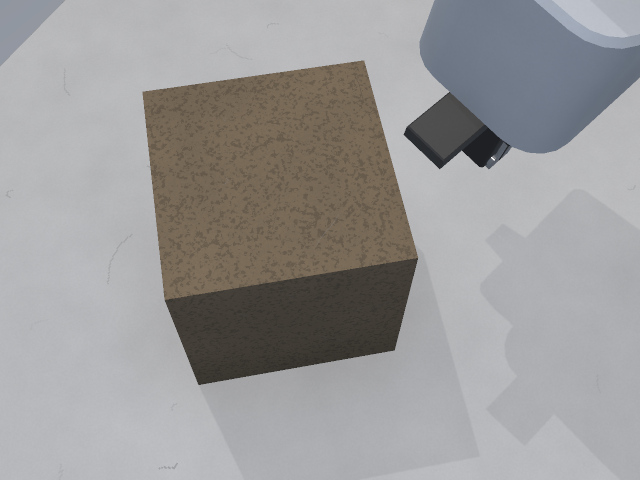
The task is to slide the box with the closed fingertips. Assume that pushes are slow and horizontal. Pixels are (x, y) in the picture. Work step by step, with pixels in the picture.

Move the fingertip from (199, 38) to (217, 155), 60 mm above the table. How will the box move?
Center of mass: (277, 230)
Looking along the push, its line passes 19 mm right of the center of mass.
Pushing on the right turns it counterclockwise.
Answer: It slides, and turns counterclockwise by about 25° (seen from above).
